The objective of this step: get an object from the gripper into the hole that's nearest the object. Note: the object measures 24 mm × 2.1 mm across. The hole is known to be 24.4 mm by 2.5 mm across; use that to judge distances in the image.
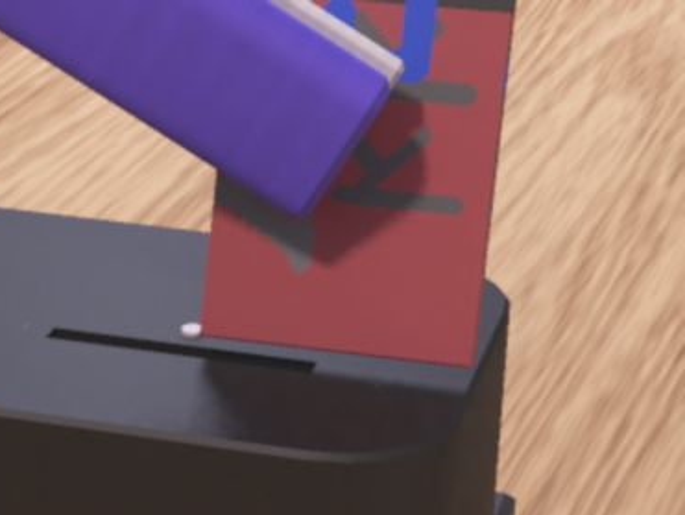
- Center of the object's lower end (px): [335, 351]
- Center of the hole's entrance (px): [180, 349]
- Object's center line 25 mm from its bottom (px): [367, 62]
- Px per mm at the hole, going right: 11.3
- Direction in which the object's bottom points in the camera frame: [-0.10, 0.99, 0.11]
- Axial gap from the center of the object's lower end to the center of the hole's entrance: 1.6 mm
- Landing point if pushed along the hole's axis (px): [334, 368]
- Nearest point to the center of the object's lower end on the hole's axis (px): [180, 333]
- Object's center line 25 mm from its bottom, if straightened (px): [348, 74]
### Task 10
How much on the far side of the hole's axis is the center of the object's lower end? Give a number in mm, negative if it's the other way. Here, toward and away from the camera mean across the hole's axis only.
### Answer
-3.0
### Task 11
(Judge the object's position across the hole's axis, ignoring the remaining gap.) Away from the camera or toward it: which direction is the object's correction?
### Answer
Away from the camera.
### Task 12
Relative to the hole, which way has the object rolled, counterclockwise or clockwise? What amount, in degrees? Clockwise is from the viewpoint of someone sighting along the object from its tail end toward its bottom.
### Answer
0.0°
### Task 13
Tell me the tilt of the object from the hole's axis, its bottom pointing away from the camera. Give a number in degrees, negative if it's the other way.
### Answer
-19.6
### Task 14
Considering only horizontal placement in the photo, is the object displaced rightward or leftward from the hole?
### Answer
It's displaced rightward.
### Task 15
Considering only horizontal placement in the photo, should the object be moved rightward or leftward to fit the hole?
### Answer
It should be moved leftward.
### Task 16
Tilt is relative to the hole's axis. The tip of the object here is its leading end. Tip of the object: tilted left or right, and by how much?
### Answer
Left by 4.1°
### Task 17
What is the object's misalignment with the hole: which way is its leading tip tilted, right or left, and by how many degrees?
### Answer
Left, 4.1 degrees
